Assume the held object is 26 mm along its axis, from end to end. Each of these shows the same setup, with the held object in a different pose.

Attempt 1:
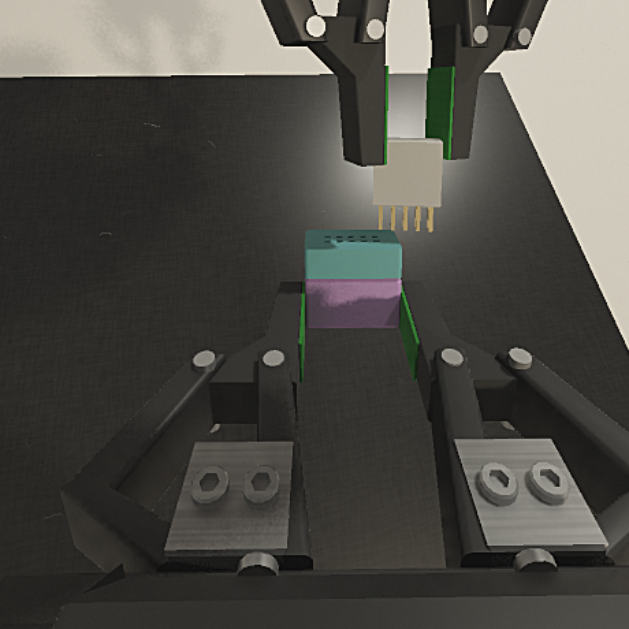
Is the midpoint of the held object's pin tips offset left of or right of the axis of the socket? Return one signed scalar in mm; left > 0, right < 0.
-15.4
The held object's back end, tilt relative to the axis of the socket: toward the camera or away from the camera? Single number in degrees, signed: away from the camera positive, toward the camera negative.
0
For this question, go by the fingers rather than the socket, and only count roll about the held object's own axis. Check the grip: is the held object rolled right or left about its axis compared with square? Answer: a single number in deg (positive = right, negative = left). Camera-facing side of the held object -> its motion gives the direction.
-29
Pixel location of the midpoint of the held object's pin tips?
(404, 228)
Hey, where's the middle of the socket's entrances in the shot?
(351, 238)
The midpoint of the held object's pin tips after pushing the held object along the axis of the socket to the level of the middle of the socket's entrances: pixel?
(404, 240)
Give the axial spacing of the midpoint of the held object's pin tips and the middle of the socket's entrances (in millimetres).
3.6 mm

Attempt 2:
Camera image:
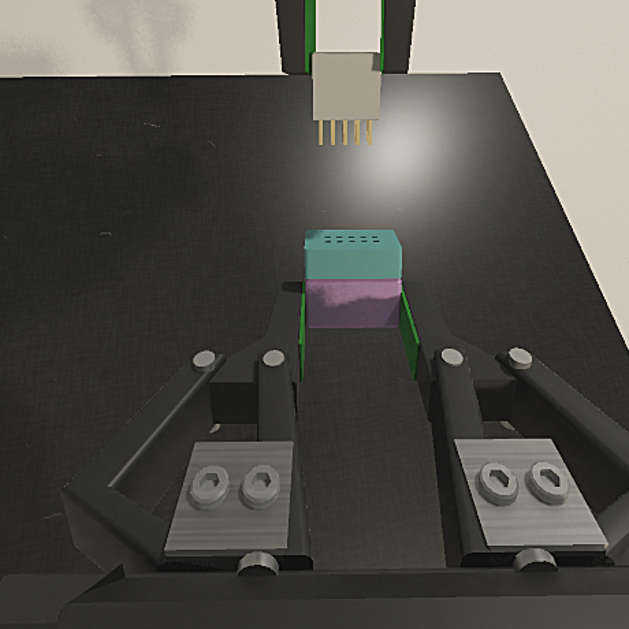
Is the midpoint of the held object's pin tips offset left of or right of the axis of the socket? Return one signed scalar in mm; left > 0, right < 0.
2.1
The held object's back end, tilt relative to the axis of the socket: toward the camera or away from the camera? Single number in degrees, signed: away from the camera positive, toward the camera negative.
-7
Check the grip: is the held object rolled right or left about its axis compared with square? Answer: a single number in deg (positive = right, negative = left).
11
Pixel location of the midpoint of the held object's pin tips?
(344, 143)
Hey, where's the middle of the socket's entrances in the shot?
(351, 238)
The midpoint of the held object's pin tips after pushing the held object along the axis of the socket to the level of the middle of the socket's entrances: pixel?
(344, 233)
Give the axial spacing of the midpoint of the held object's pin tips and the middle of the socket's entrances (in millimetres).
27.7 mm

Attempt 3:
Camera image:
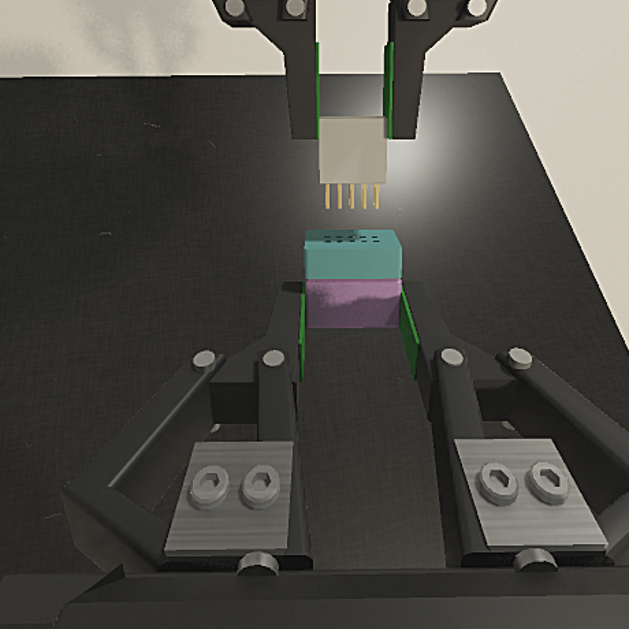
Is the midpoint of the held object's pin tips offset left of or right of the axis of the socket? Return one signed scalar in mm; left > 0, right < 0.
0.0
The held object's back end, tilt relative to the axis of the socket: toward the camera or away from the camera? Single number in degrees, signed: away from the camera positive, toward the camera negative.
0
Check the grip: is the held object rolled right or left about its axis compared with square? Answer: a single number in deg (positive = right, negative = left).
0
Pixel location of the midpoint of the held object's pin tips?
(351, 206)
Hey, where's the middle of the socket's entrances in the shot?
(351, 238)
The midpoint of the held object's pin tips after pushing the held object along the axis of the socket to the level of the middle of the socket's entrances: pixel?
(351, 238)
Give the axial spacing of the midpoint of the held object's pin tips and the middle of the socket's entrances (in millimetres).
9.9 mm

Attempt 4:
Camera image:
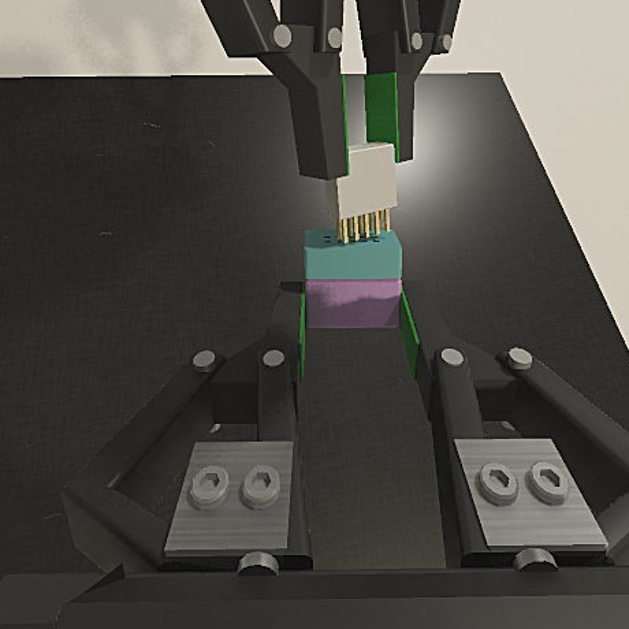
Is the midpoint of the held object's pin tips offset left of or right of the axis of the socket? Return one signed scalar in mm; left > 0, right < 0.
-3.6
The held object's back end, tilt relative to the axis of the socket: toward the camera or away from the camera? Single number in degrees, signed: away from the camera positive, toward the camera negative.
-2
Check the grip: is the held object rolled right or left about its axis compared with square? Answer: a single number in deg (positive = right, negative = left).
-16
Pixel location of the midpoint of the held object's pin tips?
(363, 234)
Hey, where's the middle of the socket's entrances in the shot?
(351, 238)
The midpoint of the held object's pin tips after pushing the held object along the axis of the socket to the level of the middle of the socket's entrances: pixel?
(363, 240)
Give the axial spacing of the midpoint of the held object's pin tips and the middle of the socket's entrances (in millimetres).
1.6 mm

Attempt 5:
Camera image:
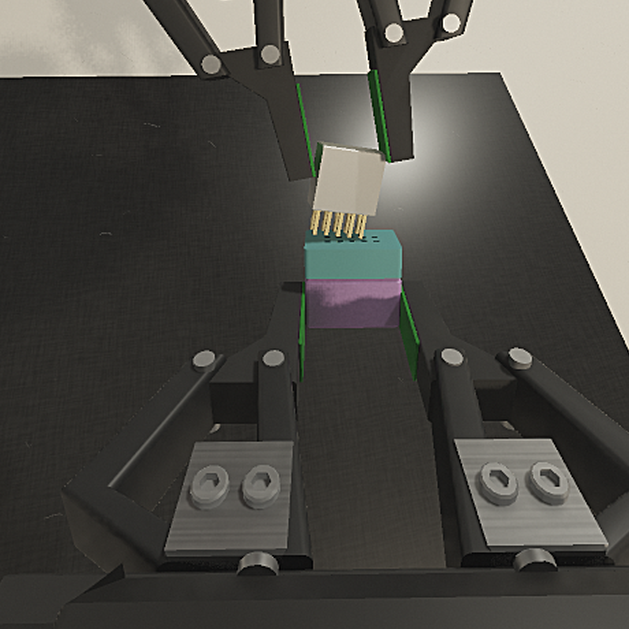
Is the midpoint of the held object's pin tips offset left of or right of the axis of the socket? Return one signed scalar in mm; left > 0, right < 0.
4.6
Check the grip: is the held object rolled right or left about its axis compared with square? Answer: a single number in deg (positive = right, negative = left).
9
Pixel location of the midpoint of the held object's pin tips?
(335, 233)
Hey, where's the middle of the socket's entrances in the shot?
(351, 238)
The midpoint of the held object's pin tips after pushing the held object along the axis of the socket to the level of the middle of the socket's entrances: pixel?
(335, 238)
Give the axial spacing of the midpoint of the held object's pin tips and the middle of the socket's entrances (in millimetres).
1.5 mm

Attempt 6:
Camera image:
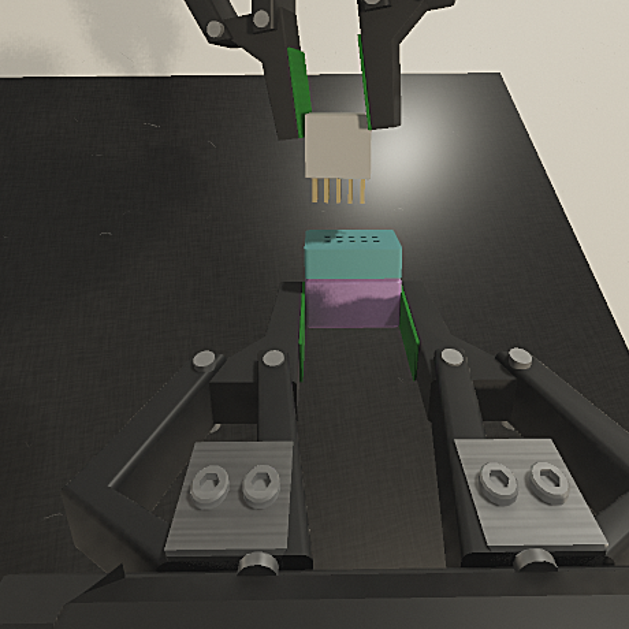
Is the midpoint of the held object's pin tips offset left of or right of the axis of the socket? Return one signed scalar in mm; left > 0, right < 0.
3.8
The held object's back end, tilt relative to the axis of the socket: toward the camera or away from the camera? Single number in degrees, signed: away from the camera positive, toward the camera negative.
0
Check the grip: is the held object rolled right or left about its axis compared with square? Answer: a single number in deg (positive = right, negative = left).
11
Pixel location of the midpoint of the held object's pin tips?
(338, 201)
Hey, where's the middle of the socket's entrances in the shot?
(351, 238)
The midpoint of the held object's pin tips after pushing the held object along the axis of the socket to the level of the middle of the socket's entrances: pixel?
(338, 235)
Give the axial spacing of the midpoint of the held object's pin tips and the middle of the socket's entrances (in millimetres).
10.6 mm

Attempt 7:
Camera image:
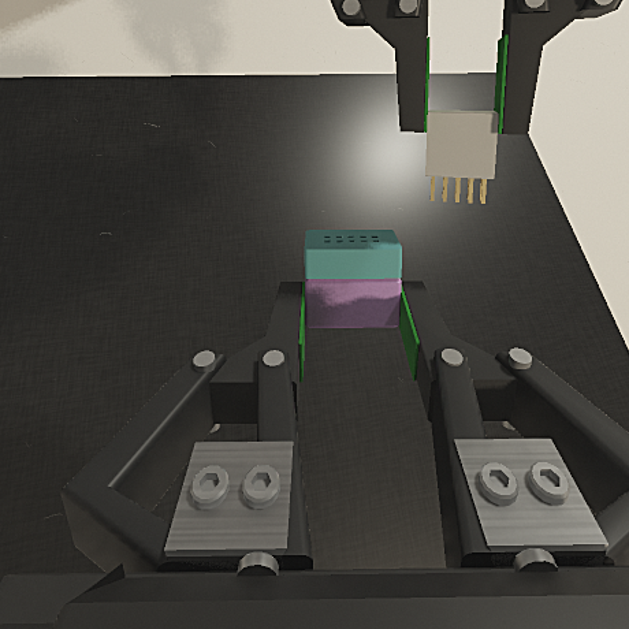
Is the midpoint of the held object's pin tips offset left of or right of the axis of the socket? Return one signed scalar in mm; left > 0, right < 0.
-29.9
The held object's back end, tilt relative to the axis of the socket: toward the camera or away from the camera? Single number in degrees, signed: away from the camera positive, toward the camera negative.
-1
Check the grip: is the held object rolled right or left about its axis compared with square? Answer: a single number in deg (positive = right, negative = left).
0
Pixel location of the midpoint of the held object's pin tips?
(456, 200)
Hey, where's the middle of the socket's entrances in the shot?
(351, 238)
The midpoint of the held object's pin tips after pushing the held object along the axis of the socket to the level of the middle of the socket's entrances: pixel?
(455, 237)
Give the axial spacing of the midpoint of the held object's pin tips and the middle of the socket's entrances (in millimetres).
11.3 mm

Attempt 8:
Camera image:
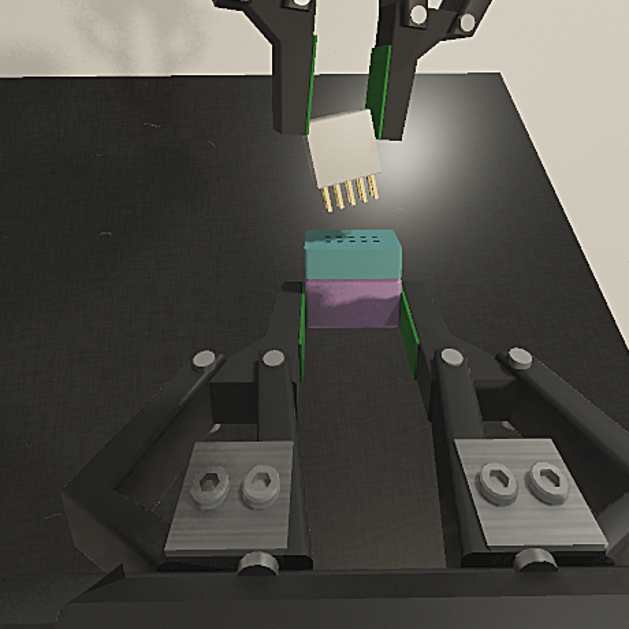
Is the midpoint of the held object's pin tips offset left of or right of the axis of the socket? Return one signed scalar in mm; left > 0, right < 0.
0.1
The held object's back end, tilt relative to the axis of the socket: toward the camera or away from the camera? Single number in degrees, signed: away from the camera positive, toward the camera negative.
-2
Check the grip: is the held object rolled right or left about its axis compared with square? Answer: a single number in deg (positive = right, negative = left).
-5
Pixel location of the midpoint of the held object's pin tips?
(351, 203)
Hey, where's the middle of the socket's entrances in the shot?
(351, 238)
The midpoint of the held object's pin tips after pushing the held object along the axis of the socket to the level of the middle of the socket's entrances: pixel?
(351, 238)
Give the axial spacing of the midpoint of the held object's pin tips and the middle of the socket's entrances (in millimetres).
10.8 mm
